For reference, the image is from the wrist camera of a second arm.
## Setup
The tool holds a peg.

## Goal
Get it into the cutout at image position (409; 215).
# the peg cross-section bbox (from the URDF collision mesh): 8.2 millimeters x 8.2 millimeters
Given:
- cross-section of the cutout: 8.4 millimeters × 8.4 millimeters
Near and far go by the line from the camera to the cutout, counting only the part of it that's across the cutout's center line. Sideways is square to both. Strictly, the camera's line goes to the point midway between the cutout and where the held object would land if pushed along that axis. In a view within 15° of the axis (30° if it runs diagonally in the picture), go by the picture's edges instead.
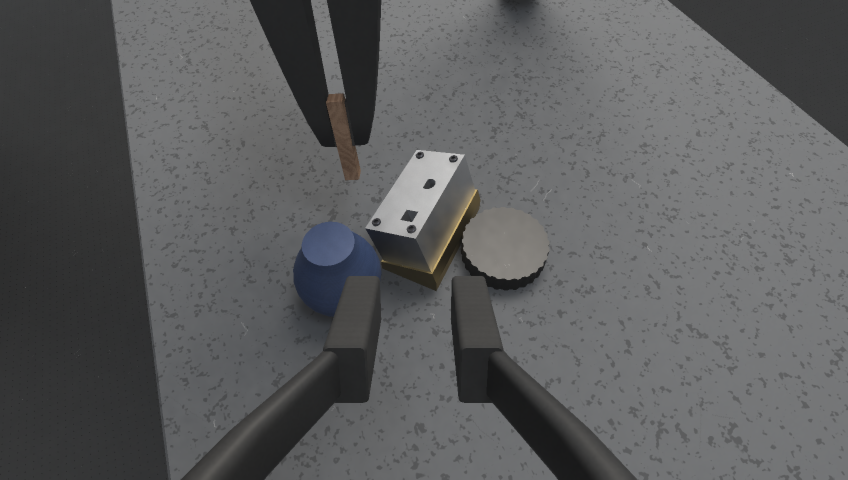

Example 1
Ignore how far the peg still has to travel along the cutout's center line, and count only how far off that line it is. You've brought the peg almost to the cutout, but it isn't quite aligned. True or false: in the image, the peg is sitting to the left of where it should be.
True
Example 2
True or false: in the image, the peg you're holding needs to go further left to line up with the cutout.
False
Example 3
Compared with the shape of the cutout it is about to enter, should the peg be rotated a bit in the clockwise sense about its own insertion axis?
Yes
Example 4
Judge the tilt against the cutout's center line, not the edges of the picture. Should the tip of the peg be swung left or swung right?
It should be swung right.
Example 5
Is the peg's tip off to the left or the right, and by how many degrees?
The left, 12°
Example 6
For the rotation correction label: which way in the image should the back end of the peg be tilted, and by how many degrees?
Left, 12°
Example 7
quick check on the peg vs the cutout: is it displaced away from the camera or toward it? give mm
away from the camera, 21 mm
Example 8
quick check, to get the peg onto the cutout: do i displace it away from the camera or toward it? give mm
toward the camera, 21 mm
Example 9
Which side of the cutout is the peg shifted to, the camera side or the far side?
The far side, 21 mm.
